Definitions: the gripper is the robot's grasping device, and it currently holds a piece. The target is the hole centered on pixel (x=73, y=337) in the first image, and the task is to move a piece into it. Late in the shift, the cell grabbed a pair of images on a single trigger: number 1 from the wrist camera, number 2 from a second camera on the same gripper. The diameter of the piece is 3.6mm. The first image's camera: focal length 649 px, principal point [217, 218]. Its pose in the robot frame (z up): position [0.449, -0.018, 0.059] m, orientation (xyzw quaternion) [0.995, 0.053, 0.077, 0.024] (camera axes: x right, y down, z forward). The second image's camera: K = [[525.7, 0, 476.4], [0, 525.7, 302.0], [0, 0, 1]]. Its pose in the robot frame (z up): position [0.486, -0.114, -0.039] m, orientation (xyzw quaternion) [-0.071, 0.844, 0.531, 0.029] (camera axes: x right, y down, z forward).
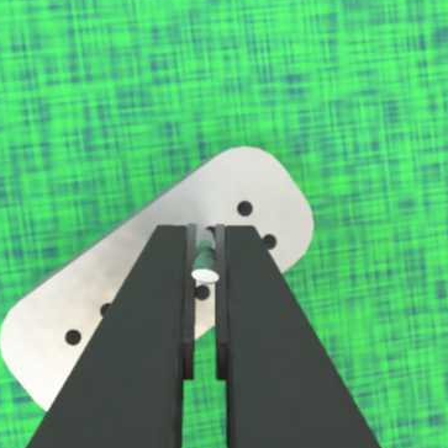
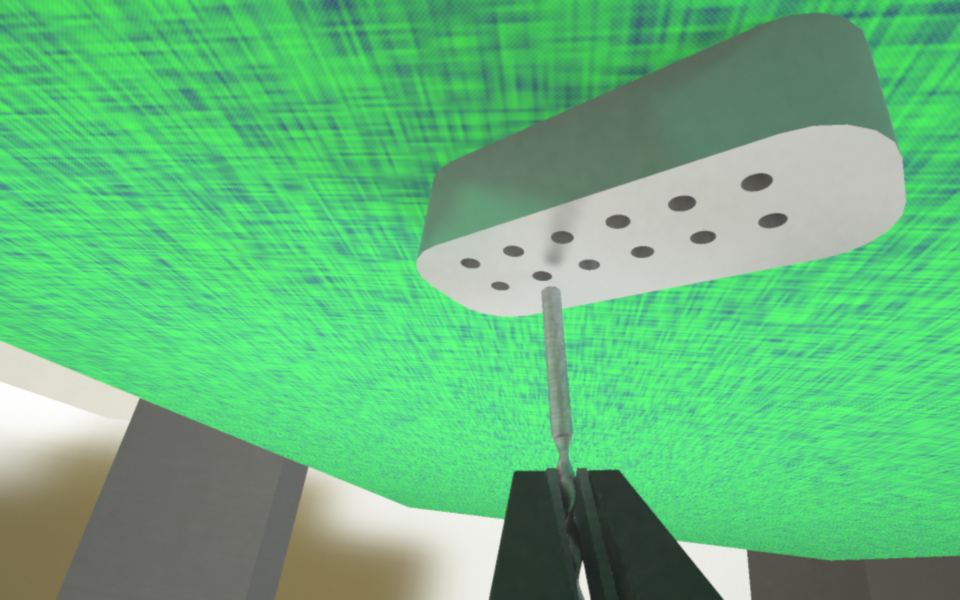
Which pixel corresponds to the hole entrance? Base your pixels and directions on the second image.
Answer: [772, 220]
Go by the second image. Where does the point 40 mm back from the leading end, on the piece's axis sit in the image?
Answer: [569, 525]
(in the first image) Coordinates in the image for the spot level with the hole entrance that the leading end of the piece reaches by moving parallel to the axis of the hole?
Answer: [203, 236]
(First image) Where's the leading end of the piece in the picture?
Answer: [205, 237]
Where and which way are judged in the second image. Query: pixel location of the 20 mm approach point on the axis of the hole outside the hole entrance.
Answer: [791, 349]
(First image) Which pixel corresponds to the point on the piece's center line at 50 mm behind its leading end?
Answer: [205, 265]
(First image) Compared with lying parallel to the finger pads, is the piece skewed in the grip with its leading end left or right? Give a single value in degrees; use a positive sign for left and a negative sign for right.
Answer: 0
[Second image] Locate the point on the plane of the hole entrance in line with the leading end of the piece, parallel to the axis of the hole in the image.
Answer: [551, 275]
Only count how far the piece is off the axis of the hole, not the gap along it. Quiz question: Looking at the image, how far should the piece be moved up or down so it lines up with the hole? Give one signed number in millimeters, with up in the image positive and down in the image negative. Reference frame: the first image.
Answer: -22.4 mm
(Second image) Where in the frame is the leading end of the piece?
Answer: [550, 289]
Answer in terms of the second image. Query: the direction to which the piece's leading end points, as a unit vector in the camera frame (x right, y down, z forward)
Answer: [-0.01, -0.90, 0.44]
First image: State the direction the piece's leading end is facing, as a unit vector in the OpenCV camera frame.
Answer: [-0.02, -0.06, 1.00]
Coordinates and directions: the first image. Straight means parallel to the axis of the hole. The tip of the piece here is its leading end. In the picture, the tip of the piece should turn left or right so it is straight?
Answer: left
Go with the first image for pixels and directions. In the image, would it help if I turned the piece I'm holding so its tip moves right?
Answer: No
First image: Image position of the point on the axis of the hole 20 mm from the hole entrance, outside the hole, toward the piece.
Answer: [66, 362]
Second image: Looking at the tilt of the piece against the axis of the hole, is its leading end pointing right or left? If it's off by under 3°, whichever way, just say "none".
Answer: Left
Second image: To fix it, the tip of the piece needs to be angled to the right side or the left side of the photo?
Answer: It needs to be angled to the right side.
